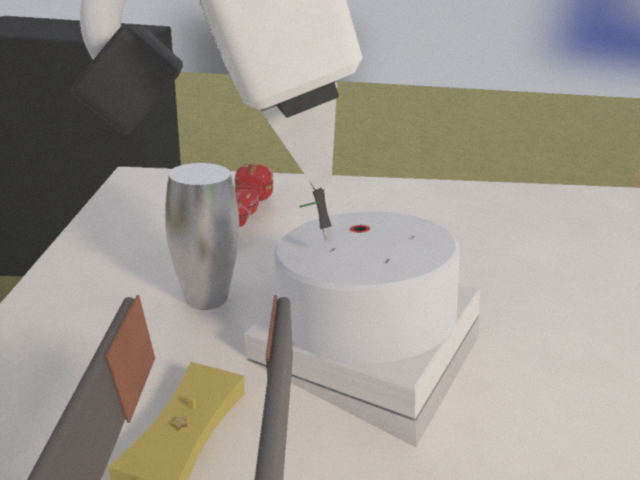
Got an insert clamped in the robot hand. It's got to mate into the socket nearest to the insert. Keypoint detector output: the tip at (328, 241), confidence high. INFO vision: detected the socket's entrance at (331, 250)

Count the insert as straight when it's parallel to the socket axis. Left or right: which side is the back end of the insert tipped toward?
Left

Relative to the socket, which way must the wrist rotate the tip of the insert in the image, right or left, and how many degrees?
Left, 8 degrees

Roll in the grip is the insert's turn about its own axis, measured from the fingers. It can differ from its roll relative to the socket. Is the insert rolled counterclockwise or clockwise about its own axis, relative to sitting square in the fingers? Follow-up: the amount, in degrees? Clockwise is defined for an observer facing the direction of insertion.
Hard to tell from this view: probably between 17° counterclockwise and 65° counterclockwise. A closer look or another angle would help.

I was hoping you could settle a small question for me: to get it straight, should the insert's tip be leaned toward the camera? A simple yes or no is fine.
No

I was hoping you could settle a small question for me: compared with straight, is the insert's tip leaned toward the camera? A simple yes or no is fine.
Yes

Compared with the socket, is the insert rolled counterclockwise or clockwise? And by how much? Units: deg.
Can't tell exactly from this view: somewhere between 55° clockwise and 7° clockwise. A closer look or another angle would help.

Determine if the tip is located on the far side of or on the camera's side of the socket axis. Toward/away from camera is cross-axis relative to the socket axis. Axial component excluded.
Camera's side

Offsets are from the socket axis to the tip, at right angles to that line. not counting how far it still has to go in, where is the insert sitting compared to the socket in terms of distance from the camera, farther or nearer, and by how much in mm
nearer, 3.8 mm

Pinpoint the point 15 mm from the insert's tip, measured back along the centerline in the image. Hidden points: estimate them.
(322, 209)

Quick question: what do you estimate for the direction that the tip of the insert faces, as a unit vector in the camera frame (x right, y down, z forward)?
[0.20, 0.97, 0.13]

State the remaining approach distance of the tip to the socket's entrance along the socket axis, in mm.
6.4 mm

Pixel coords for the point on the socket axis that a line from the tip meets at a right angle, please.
(330, 237)

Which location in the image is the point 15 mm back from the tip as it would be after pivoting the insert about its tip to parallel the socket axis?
(326, 210)

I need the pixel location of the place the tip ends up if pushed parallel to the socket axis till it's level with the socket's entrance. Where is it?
(329, 253)
